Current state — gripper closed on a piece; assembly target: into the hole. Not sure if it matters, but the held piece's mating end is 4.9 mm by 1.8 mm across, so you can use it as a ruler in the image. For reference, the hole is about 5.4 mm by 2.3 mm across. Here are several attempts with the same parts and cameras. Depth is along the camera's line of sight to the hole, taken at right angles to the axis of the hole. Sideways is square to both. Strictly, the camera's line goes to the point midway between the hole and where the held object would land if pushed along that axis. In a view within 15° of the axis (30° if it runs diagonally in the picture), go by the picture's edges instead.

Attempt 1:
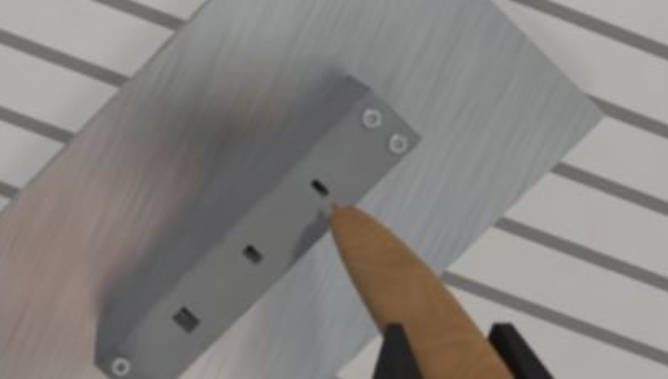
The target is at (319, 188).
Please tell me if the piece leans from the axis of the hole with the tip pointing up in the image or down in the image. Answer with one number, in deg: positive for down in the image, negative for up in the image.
-2
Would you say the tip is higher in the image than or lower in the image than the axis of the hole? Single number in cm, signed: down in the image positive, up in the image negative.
0.2
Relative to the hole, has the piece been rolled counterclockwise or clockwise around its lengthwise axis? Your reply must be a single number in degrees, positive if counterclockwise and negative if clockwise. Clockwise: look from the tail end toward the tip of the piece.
-17

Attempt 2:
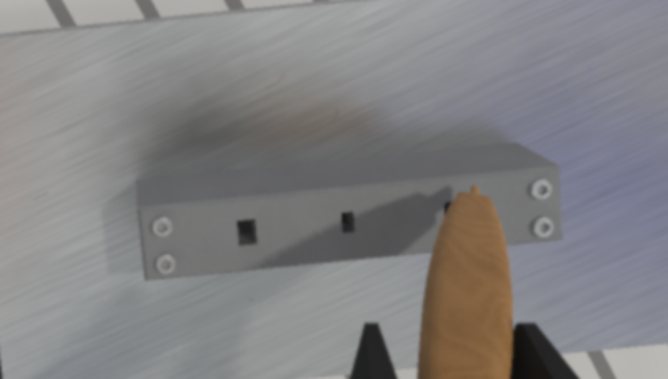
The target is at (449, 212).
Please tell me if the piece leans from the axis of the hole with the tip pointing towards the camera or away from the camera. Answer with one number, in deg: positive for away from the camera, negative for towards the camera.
17
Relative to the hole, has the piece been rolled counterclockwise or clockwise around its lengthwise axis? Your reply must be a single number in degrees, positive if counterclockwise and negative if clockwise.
-6

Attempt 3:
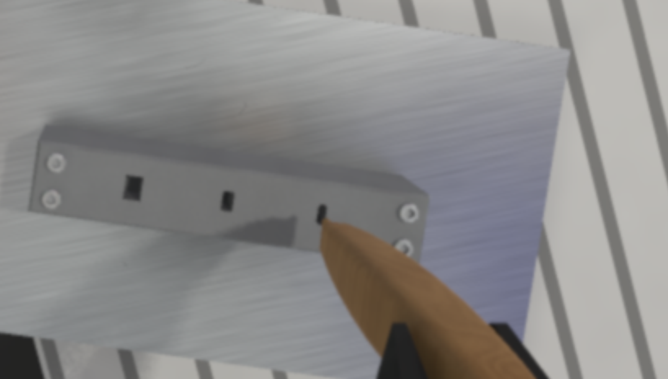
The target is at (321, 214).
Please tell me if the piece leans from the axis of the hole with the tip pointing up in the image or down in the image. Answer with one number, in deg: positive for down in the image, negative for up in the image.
0
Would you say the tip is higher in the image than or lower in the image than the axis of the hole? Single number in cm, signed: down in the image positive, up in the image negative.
0.0
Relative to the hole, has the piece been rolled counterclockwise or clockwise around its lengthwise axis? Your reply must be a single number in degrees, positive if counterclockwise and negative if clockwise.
2

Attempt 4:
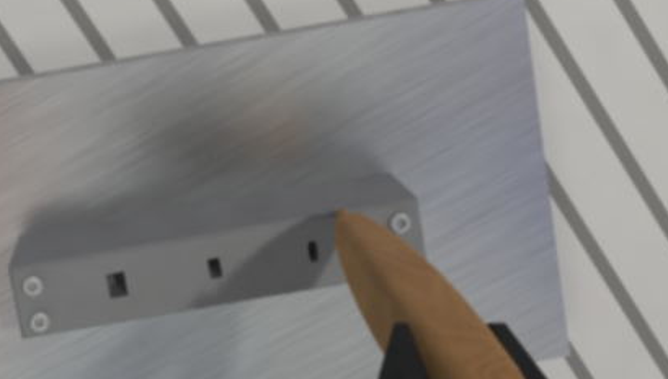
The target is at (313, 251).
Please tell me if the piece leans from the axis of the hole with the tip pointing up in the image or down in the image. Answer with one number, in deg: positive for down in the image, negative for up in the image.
0
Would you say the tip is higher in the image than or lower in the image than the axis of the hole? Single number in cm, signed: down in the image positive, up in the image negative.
-0.9
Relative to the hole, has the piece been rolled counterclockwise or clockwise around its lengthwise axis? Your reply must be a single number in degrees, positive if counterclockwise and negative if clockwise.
-10

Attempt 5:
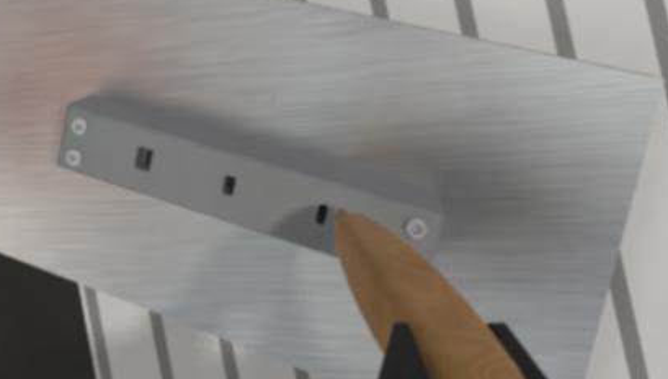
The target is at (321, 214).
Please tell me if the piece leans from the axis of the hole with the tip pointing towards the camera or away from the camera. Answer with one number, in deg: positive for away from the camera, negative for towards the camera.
0
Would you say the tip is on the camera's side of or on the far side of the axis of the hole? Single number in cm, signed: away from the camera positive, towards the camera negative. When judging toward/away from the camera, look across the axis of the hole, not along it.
-0.3
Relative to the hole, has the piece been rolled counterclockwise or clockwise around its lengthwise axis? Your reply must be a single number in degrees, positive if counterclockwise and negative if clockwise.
11
